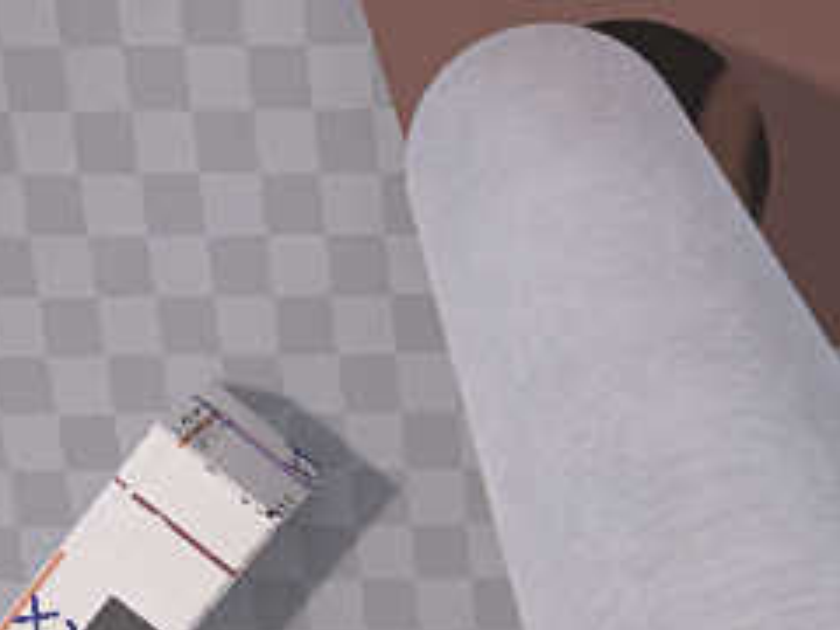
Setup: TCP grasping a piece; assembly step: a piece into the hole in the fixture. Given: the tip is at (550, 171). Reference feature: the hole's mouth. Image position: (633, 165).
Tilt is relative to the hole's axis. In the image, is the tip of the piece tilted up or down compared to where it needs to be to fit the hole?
up
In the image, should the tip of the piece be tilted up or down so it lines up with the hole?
down
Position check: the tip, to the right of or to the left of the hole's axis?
left
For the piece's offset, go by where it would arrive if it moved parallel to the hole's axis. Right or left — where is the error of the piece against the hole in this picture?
Left
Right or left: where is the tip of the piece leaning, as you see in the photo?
left
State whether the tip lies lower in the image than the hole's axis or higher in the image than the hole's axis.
higher
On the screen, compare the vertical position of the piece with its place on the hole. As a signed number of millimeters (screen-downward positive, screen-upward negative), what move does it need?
+2 mm
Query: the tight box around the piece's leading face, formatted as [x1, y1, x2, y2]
[405, 24, 690, 308]
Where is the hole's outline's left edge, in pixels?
(495, 165)
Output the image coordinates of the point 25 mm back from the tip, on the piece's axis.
(593, 269)
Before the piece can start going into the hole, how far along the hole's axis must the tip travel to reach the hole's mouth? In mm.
Can't tell exactly from nearly end-on: about 8 to 32 mm. A look from the side would help.
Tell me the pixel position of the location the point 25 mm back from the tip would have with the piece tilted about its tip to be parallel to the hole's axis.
(511, 206)
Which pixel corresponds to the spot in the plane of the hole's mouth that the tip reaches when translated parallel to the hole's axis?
(575, 149)
